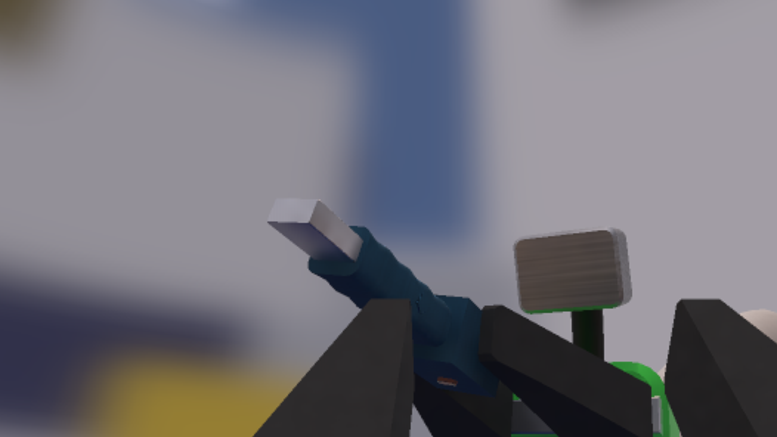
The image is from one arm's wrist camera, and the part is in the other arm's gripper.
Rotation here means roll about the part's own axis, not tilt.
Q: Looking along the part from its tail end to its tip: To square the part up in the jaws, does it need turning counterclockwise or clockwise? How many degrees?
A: clockwise, 10°

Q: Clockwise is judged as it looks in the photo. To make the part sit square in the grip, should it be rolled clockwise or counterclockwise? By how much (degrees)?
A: counterclockwise, 10°
